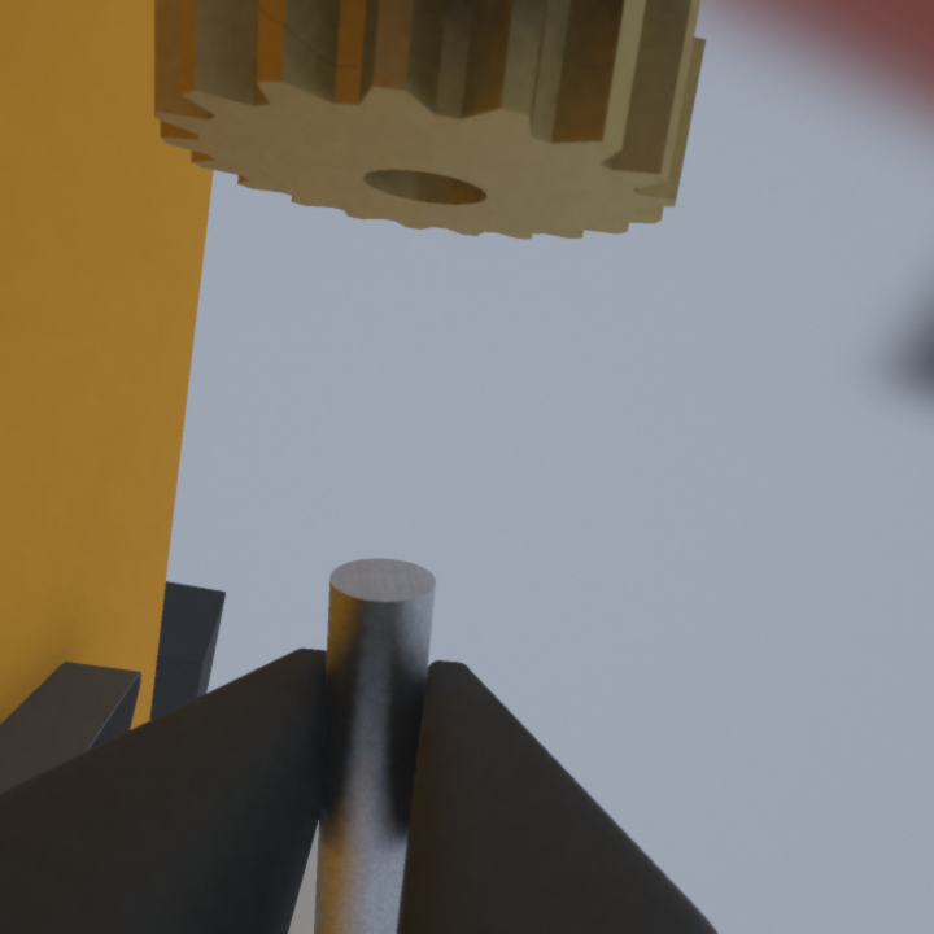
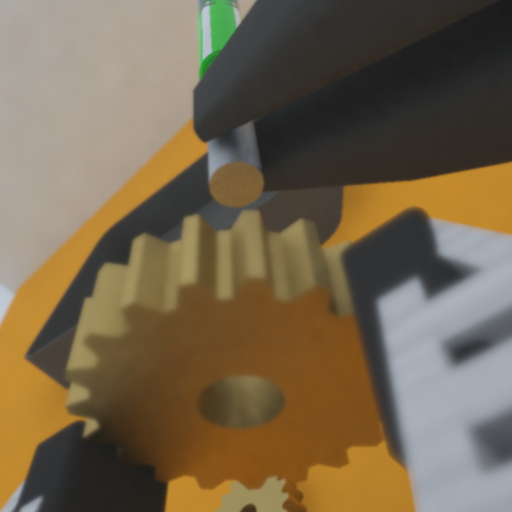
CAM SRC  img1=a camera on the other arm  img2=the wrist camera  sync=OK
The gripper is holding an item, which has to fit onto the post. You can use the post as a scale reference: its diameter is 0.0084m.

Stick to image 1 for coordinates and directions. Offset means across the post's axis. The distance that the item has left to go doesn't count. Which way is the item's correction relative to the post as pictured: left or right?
Left
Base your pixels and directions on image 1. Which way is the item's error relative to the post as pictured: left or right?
Right
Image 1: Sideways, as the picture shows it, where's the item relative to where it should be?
Too far right
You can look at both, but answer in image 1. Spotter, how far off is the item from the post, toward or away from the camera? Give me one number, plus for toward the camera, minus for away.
-1 mm
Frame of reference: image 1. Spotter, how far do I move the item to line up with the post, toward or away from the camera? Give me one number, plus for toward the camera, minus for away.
+1 mm
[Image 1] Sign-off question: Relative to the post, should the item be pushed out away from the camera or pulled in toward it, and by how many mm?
In toward the camera, 1 mm
